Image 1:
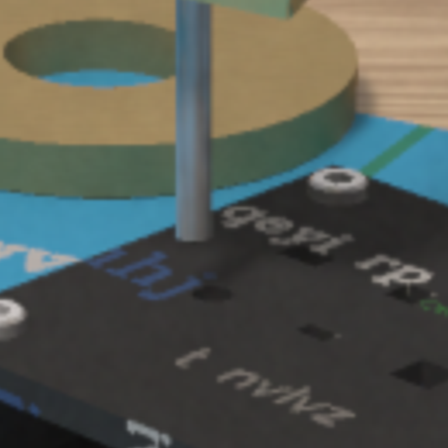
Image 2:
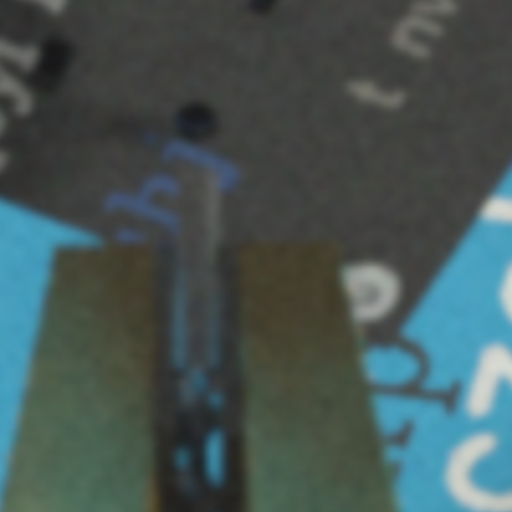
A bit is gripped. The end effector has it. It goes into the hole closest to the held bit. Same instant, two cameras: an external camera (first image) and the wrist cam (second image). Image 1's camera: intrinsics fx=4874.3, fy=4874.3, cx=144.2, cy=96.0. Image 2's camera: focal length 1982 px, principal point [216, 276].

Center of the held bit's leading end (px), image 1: [193, 238]
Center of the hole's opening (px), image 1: [213, 292]
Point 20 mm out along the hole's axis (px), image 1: [217, 82]
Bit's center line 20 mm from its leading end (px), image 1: [193, 26]
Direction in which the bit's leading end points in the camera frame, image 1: [0.00, 0.94, 0.34]
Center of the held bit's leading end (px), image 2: [196, 177]
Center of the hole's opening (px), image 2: [195, 124]
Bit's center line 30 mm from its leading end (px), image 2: [197, 427]
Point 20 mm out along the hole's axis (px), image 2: [196, 267]
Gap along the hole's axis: 5.0 mm
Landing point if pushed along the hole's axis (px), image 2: [196, 144]
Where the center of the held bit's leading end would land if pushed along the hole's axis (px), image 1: [192, 290]
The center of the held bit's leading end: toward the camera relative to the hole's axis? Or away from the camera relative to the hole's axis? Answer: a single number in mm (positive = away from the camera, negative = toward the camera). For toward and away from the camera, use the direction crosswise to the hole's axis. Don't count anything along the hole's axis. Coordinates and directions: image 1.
0.5
